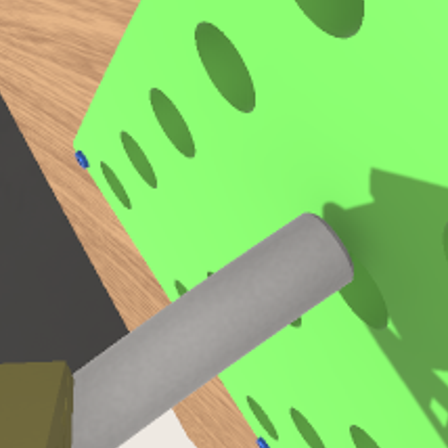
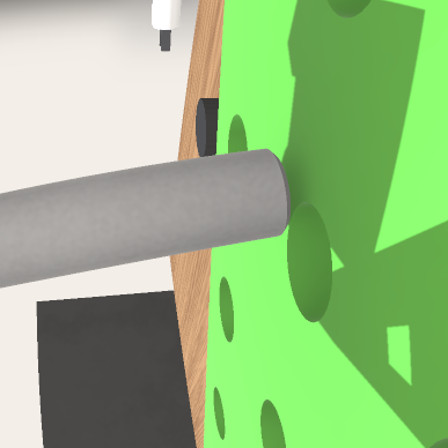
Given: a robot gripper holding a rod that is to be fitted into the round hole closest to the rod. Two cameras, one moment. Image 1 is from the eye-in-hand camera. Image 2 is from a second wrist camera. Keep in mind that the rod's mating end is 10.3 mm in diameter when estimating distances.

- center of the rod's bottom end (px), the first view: (331, 244)
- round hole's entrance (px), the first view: (355, 286)
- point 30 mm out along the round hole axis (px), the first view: (164, 414)
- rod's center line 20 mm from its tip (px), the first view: (197, 336)
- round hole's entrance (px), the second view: (307, 262)
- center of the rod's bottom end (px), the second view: (276, 191)
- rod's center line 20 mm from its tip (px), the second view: (103, 220)
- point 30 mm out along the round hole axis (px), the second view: (29, 284)
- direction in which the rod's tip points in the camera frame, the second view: [0.96, -0.19, 0.19]
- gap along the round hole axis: 1.9 mm
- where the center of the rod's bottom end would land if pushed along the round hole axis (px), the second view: (292, 191)
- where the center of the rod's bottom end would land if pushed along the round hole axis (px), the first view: (344, 236)

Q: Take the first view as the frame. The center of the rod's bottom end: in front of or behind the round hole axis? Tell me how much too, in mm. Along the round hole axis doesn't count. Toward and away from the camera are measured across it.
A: in front, 6.4 mm

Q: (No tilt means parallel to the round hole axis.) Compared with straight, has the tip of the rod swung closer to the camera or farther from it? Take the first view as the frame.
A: closer

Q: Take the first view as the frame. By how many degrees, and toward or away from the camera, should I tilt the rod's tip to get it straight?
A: 6.0 degrees, away from the camera.

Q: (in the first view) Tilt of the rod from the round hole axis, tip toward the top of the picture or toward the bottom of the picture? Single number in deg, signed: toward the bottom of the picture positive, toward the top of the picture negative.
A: -1.6

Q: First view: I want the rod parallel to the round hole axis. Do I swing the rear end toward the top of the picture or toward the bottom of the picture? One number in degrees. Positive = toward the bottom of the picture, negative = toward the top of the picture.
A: -1.6

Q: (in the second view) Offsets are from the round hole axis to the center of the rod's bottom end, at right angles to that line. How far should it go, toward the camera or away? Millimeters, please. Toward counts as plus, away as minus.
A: +3.4 mm
